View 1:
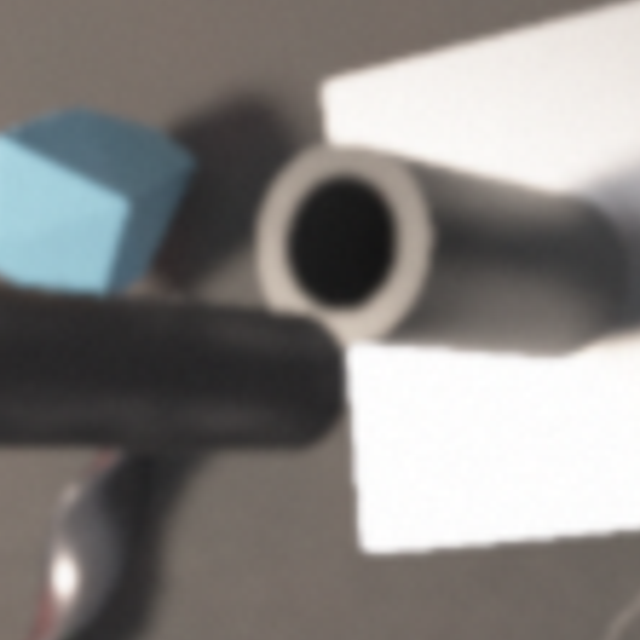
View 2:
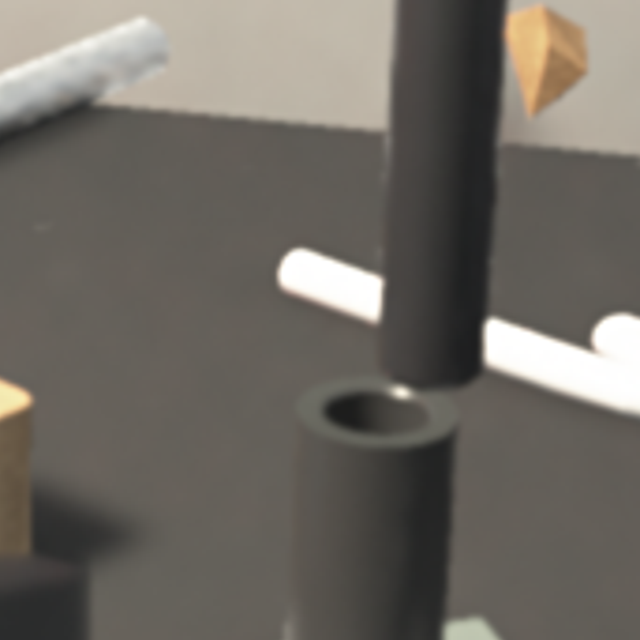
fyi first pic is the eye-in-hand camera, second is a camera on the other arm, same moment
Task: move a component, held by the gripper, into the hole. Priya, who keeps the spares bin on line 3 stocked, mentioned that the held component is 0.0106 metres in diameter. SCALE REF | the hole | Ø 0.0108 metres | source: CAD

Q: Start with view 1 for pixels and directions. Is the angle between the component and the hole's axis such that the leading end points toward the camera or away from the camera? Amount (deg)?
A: 0°
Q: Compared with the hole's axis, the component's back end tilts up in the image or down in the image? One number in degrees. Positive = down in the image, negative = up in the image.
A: 0
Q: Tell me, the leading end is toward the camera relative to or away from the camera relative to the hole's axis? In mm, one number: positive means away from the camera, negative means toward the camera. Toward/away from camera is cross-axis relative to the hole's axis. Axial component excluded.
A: -3.2
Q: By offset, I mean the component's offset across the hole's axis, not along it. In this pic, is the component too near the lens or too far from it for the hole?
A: Too near
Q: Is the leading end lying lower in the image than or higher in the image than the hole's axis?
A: Lower
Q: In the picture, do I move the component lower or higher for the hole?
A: Move it higher in the picture.
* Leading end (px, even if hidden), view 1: (300, 381)
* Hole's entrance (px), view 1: (341, 243)
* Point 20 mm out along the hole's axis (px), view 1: (197, 221)
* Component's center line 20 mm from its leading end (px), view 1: (143, 373)
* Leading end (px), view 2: (430, 373)
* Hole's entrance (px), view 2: (377, 410)
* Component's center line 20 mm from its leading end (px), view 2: (441, 175)
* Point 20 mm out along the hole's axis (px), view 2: (386, 224)
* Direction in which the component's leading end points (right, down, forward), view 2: [-0.03, 0.95, 0.30]
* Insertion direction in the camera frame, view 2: [-0.03, 0.95, 0.30]
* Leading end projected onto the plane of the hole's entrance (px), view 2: (425, 459)
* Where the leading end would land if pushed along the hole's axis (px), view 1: (360, 385)
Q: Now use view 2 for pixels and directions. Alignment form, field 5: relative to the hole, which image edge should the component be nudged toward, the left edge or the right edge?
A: Left edge
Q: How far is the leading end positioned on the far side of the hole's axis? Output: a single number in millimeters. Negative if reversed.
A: -10.3
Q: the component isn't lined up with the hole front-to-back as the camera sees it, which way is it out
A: forward, toward the camera
